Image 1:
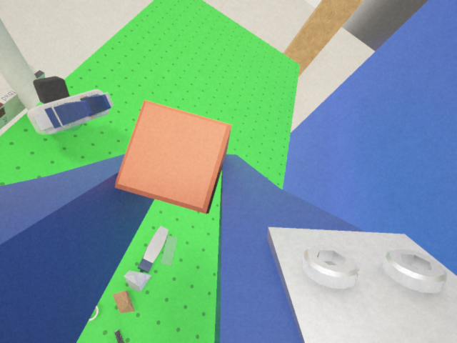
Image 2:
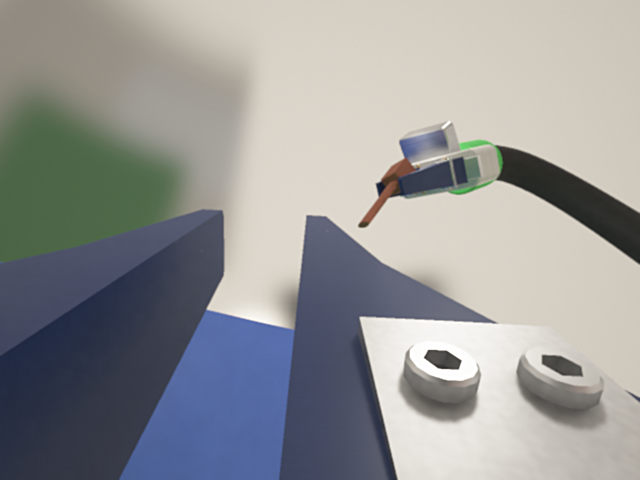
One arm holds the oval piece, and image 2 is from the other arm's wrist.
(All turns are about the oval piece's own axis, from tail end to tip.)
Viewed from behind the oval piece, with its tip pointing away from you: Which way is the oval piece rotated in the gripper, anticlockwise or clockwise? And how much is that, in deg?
clockwise, 13°
